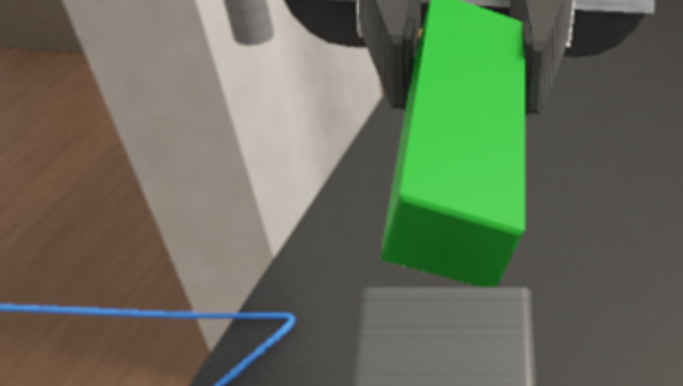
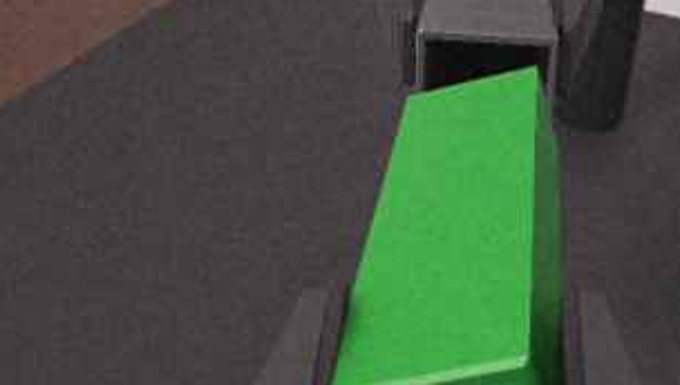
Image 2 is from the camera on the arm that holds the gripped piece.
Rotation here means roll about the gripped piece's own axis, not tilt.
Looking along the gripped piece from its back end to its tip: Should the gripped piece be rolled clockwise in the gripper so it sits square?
Yes
